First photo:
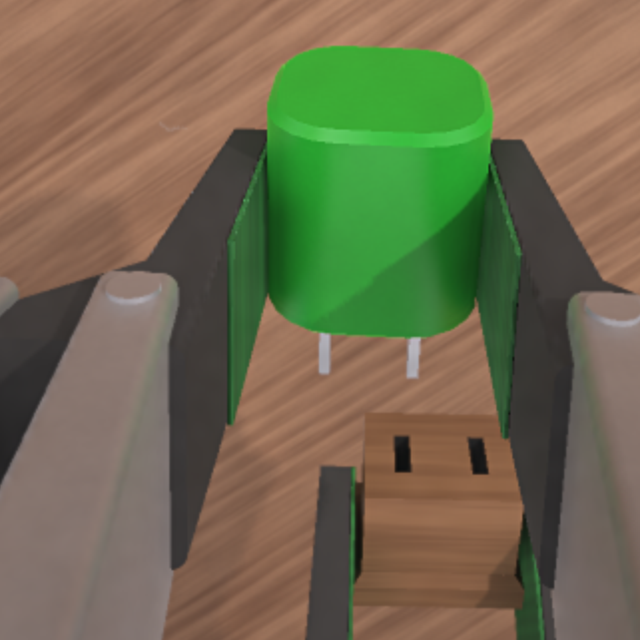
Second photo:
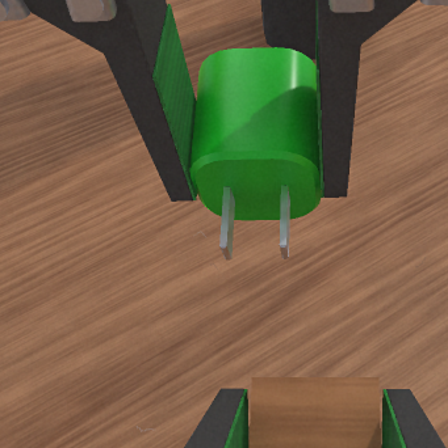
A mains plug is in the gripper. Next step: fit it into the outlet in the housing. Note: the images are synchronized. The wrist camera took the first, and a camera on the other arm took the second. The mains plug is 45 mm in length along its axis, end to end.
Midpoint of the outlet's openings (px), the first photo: (440, 454)
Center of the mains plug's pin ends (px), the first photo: (368, 361)
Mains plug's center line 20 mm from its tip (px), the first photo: (373, 247)
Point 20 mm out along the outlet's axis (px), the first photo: (448, 359)
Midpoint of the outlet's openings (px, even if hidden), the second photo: (315, 387)
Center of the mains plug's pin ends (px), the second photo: (254, 253)
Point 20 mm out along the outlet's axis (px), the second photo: (315, 301)
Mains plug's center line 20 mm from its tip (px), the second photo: (258, 175)
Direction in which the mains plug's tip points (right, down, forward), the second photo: [0.00, 0.94, -0.35]
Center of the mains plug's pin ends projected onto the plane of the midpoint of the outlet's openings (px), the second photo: (249, 376)
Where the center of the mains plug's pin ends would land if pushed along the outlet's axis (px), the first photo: (362, 499)
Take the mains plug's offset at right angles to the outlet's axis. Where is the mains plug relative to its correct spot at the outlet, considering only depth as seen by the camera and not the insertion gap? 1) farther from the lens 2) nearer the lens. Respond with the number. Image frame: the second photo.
2
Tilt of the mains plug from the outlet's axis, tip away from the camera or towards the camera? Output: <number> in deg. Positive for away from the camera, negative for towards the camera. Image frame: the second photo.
0.0
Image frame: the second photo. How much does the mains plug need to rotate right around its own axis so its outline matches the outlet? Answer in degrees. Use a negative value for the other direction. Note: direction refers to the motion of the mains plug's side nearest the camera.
+2.2
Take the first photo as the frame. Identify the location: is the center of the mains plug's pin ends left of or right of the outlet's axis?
Left
